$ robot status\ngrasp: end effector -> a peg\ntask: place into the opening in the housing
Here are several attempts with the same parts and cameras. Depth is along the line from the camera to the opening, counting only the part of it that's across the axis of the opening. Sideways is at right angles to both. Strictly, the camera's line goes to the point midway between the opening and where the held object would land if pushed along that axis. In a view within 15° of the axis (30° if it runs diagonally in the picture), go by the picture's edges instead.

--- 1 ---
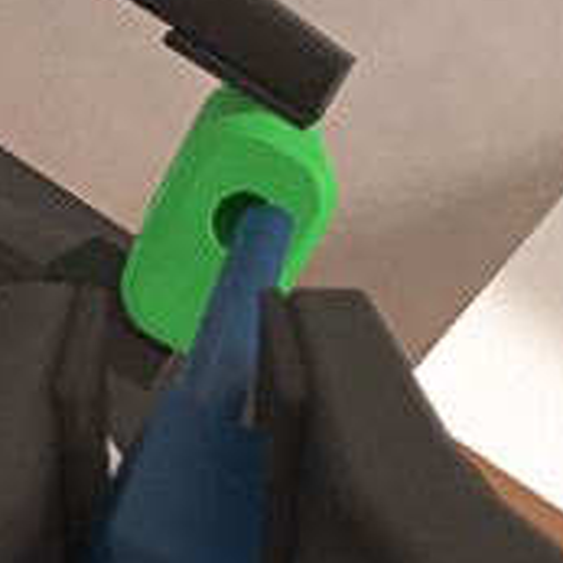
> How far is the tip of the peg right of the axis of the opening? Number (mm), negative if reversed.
2.9
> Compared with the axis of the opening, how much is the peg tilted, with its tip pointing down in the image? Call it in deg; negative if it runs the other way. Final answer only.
-9
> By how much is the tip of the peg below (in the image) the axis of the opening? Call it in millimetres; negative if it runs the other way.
0.0
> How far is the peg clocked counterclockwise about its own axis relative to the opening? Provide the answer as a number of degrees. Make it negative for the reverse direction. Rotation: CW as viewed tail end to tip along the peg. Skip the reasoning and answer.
1
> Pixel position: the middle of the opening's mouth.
(243, 225)
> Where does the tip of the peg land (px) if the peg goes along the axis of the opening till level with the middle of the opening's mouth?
(267, 225)
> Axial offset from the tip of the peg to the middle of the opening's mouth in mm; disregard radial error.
Can't tell exactly when looking along the axis: roughly 0 to 8 mm. A look from the side would settle it.

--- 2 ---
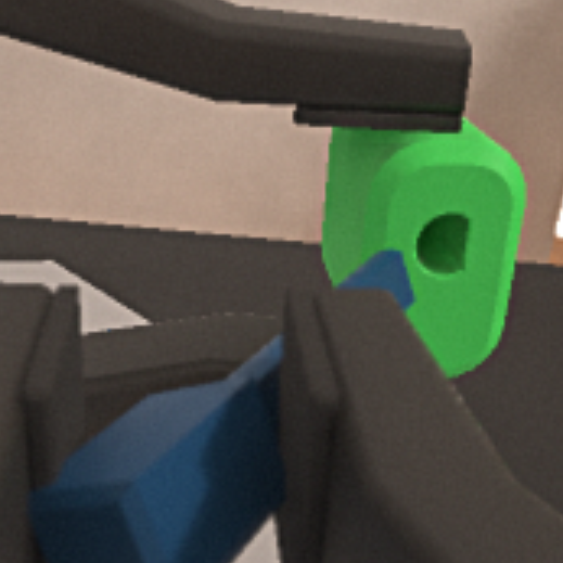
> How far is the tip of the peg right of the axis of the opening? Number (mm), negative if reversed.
-7.7
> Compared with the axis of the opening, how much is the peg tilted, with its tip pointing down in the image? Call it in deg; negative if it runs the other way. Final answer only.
0
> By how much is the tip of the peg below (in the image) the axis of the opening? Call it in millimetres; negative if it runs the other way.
2.0
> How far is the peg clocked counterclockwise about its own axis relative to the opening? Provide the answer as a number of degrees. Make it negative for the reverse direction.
24
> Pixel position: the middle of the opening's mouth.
(447, 245)
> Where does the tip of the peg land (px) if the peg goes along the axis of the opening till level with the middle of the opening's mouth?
(382, 261)
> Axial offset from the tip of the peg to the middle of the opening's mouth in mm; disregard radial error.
6.3 mm

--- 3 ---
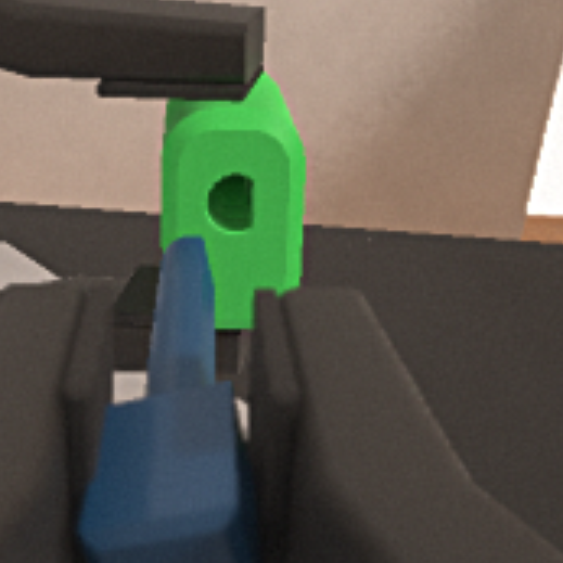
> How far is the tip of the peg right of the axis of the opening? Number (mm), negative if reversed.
-6.0
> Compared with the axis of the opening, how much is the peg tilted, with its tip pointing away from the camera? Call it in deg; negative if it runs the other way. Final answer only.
1
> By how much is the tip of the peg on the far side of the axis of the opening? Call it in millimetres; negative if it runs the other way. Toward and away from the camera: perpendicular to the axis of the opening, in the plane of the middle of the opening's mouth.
2.0
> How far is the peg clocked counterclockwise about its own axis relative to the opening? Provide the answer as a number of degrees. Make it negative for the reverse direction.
13
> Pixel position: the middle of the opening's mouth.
(235, 204)
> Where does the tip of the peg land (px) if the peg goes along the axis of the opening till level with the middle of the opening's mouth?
(191, 222)
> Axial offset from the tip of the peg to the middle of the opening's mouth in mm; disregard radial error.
16.4 mm

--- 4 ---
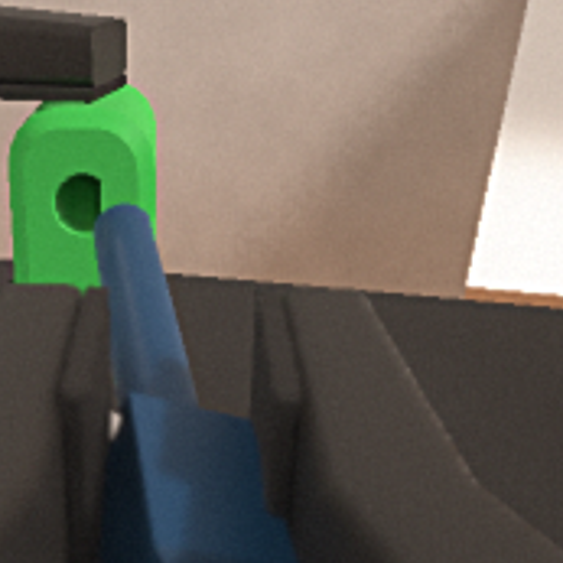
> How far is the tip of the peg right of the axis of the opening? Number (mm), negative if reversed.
5.8
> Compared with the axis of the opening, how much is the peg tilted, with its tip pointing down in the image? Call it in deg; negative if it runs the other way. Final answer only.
-10
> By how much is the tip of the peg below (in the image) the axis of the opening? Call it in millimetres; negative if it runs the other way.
-0.1
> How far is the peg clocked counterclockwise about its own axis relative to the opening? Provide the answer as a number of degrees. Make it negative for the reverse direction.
-18
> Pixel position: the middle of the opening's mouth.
(83, 204)
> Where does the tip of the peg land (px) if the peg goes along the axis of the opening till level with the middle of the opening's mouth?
(127, 203)
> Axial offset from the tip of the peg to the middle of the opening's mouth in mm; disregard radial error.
Can't tell exactly when looking along the axis: roughly 7 to 21 mm. A look from the side would settle it.

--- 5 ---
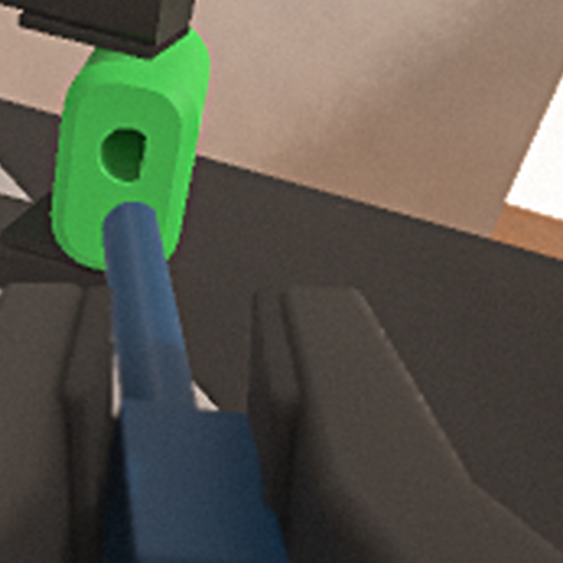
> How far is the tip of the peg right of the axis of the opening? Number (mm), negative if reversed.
3.7
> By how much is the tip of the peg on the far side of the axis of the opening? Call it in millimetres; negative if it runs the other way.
-1.6
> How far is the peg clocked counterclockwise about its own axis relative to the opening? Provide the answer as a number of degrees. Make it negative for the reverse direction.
-2
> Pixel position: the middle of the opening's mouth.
(126, 156)
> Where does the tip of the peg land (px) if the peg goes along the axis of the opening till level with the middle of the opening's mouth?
(155, 155)
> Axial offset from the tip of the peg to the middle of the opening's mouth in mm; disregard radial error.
28.1 mm

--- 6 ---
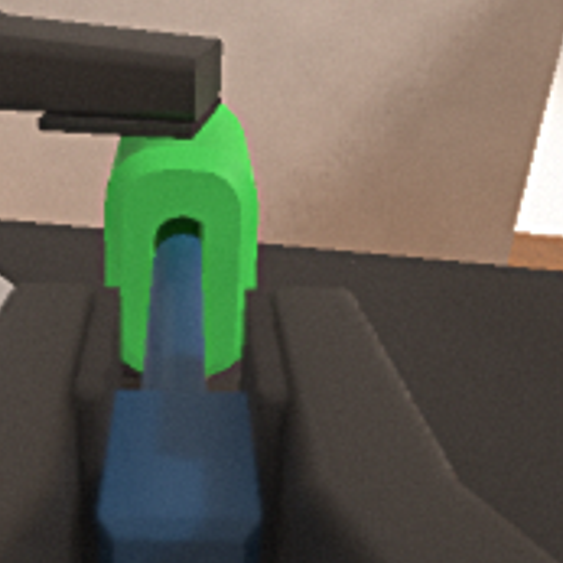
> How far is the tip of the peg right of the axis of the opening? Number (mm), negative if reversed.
0.0
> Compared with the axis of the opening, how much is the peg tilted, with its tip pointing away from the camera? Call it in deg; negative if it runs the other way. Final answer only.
0
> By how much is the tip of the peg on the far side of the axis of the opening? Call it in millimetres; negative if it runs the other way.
0.0
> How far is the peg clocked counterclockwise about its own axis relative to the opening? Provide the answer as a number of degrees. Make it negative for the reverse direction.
0
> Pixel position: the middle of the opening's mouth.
(183, 247)
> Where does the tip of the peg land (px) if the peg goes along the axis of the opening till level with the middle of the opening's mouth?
(183, 247)
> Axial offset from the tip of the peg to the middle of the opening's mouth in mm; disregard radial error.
6.0 mm
